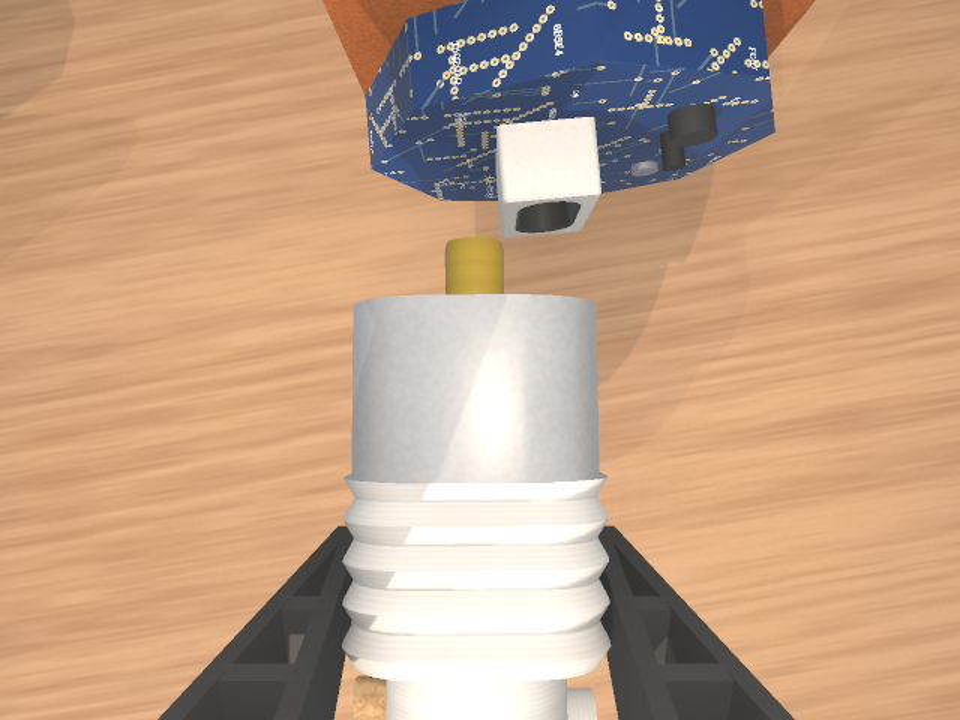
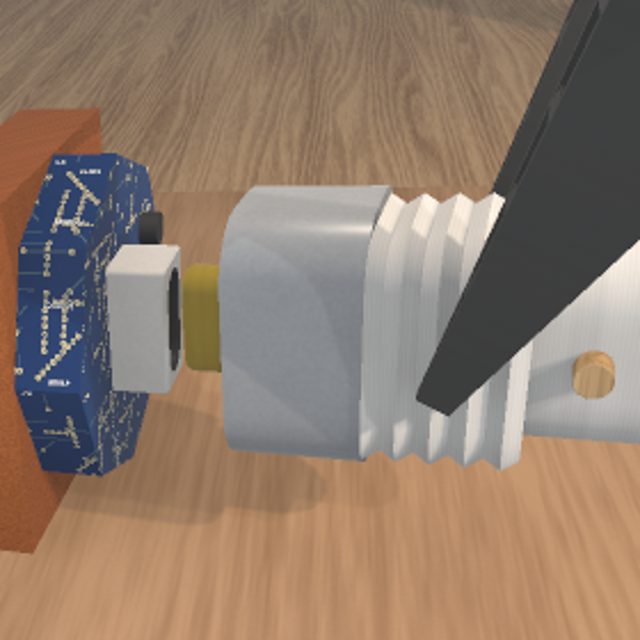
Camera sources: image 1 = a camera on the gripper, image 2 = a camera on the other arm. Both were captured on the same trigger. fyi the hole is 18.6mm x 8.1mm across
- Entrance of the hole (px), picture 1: (546, 218)
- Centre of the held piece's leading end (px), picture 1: (474, 252)
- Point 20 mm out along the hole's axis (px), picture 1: (558, 352)
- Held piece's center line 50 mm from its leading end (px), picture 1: (476, 616)
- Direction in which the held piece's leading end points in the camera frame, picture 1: [-0.01, -1.00, 0.08]
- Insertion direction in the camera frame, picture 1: [-0.08, -1.00, 0.04]
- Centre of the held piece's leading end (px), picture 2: (189, 318)
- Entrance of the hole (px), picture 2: (174, 320)
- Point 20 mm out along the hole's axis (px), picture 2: (287, 325)
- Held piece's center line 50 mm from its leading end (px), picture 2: (514, 331)
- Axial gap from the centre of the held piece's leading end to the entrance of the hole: 5.1 mm
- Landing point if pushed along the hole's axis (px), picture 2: (159, 316)
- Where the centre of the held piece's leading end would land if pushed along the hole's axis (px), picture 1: (471, 216)
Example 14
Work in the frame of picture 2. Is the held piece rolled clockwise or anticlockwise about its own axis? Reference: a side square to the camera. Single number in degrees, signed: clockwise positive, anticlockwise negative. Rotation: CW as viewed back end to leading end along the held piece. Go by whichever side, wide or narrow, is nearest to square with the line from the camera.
-23
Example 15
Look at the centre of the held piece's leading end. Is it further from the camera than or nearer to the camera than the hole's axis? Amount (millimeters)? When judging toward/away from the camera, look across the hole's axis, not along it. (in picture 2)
Nearer, 12.3 mm
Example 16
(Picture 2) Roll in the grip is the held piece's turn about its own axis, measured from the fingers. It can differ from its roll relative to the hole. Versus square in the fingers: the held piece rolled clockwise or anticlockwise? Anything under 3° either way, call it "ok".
ok
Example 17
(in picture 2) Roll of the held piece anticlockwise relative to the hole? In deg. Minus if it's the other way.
-2
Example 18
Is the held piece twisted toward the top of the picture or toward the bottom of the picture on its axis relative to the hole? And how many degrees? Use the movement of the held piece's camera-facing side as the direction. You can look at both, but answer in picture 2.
Up, 2°
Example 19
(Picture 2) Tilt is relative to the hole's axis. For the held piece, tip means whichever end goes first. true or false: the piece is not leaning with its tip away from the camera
false
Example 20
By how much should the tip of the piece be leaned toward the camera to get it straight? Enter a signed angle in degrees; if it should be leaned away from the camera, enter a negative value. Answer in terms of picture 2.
5°
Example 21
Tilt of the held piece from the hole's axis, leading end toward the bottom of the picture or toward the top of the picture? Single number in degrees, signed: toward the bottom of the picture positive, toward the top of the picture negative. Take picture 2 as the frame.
0
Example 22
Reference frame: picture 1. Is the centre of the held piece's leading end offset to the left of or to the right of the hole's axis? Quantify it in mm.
Left, 10.8 mm
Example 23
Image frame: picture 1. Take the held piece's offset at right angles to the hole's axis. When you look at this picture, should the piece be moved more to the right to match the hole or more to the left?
right
